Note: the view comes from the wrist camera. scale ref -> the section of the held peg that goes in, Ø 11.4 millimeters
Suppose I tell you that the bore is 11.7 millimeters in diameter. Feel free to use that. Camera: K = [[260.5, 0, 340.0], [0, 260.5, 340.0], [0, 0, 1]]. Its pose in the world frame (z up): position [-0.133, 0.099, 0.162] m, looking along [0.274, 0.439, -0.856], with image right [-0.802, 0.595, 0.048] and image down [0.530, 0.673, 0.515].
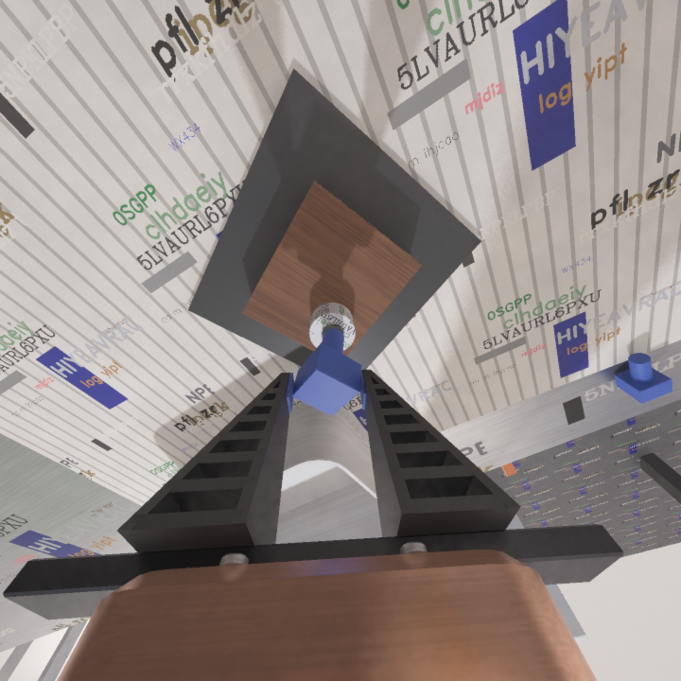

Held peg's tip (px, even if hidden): (333, 336)
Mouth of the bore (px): (332, 334)
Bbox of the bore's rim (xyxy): [321, 324, 343, 343]
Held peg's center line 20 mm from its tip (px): (329, 362)
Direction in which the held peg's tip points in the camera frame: [0.07, -0.62, 0.78]
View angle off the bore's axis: 29.6 deg
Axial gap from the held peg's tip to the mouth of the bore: 2.1 mm
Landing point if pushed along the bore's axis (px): (333, 334)
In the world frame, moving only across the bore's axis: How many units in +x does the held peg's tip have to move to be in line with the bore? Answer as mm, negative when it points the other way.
0.2
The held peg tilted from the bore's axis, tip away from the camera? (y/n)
No
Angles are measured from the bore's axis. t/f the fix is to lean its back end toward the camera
true
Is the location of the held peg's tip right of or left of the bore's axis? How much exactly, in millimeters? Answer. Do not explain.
0.6 mm right
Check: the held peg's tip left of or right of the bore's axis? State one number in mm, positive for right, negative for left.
0.6
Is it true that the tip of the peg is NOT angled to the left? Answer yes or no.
yes
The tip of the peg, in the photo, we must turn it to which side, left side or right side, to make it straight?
left
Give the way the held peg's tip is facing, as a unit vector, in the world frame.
[-0.17, -0.03, -0.98]
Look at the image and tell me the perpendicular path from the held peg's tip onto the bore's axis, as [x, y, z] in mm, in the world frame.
[0.2, -0.7, 0.0]
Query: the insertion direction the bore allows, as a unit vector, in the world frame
[0.00, 0.00, -1.00]
